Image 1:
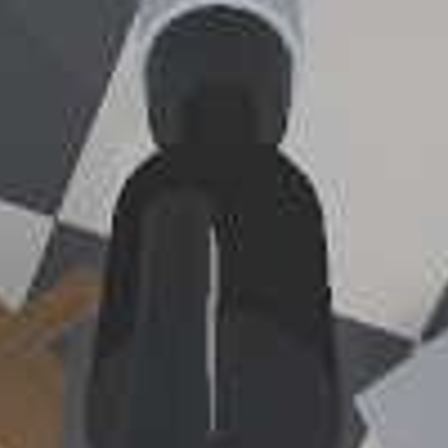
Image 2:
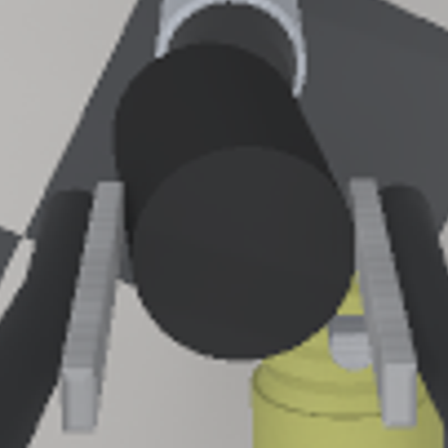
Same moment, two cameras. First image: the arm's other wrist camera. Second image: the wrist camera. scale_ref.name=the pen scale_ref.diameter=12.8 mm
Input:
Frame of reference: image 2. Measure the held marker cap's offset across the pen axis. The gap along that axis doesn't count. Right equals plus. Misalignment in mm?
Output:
-2.0 mm

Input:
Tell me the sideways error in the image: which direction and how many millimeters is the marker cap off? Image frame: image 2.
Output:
Left, 2.0 mm

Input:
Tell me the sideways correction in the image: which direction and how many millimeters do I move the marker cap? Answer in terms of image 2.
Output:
Right, 2.0 mm

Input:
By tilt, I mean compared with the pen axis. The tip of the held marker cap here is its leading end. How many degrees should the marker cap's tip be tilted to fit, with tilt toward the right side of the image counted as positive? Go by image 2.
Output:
6°

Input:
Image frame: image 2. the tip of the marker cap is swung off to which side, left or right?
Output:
left

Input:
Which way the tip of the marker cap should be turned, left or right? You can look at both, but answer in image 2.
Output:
It should be turned to the right.
